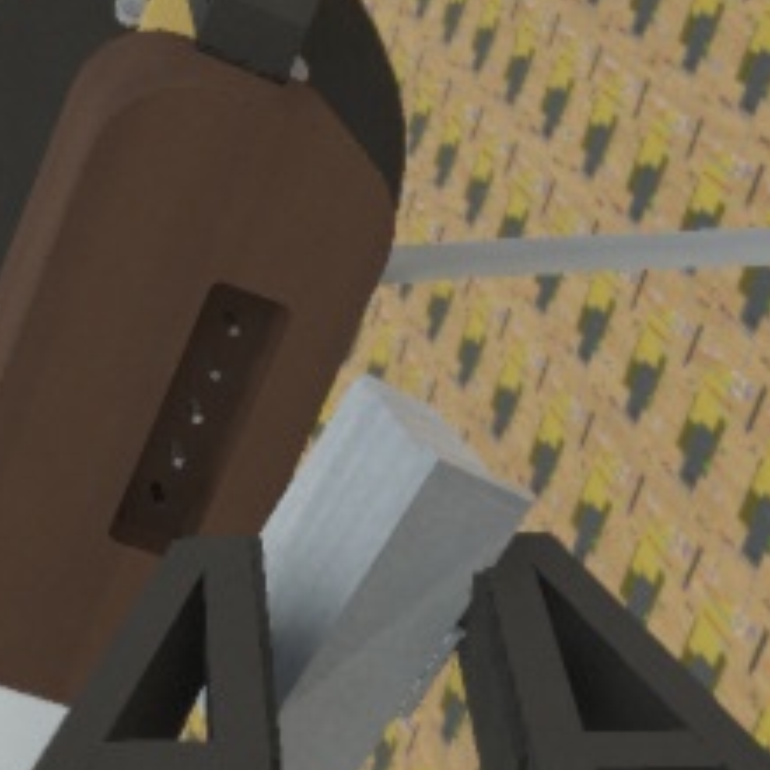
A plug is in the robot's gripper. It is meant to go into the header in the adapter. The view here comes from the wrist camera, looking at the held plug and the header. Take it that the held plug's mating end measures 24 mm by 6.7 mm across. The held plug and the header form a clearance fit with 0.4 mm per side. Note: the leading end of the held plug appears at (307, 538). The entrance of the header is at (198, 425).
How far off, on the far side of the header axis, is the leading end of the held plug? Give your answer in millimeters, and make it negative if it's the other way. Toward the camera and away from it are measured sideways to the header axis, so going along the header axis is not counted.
-5
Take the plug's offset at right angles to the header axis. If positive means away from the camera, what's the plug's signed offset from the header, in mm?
-5 mm
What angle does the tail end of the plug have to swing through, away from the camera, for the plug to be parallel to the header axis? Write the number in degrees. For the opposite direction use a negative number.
-6
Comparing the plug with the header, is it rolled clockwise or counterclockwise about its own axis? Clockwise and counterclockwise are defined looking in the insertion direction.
clockwise
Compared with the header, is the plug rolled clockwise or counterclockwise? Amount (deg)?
7° clockwise
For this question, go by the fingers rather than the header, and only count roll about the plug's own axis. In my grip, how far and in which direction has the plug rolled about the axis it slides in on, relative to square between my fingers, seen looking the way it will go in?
31° clockwise
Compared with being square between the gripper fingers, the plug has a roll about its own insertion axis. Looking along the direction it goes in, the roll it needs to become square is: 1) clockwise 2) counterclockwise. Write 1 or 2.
2
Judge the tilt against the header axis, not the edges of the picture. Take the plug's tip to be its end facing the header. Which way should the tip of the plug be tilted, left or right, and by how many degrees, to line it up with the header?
Right, 5 degrees
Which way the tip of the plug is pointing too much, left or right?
It points too much to the left.
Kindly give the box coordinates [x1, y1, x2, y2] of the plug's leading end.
[177, 368, 441, 697]
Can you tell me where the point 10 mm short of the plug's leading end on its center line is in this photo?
(350, 611)
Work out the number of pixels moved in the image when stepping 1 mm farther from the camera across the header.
11.0
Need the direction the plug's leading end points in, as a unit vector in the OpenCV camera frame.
[-0.23, -0.45, 0.87]
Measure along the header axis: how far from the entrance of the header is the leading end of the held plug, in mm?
39 mm
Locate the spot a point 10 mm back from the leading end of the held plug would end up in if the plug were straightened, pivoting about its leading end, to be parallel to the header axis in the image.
(332, 602)
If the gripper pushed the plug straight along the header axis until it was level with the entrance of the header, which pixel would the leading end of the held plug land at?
(233, 353)
